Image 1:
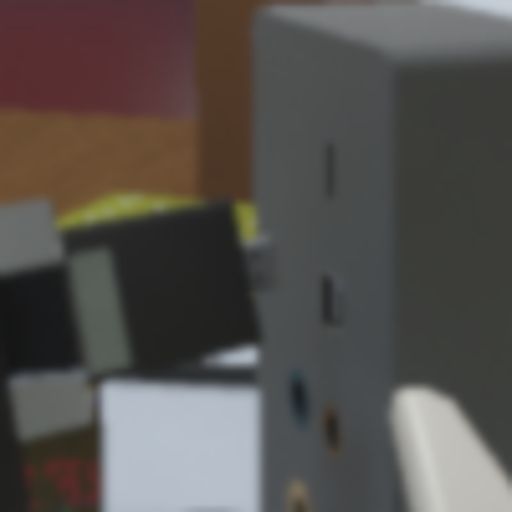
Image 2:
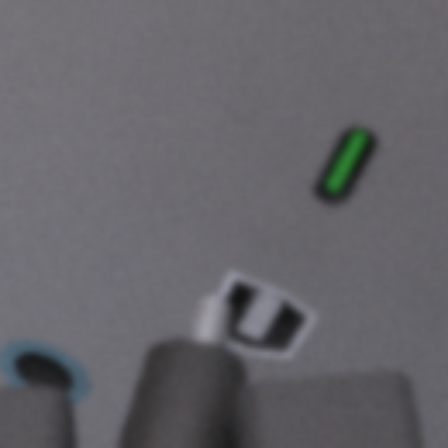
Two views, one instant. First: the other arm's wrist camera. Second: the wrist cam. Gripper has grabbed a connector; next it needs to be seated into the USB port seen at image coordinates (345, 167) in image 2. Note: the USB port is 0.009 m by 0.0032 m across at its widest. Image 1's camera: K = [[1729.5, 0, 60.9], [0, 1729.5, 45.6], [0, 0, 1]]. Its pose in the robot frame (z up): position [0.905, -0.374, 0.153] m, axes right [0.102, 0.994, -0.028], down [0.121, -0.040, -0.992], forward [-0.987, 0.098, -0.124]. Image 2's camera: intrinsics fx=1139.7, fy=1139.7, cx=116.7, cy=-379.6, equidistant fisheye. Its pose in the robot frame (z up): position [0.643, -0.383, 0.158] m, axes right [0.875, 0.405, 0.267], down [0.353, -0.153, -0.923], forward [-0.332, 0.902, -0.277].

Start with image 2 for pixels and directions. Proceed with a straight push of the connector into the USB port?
No. Tilt the connector's back end 5 degrees left and 4 degrees toward the camera, pivoting on its leading end. Turn it 17 degrees clockwise, as seen from its back end. Shift the connector 6.1 mm right and 14.2 mm toward the camera. Then slide it straight in.
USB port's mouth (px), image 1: [330, 171]
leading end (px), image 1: [273, 262]
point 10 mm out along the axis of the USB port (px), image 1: [268, 175]
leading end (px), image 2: [213, 324]
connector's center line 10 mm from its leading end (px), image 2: [189, 418]
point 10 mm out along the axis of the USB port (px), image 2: [323, 246]
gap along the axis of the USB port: 8.0 mm
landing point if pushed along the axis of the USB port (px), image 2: [237, 264]
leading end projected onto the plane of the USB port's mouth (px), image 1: [321, 258]

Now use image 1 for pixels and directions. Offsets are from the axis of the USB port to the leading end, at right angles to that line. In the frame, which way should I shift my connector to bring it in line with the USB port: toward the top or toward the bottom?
top
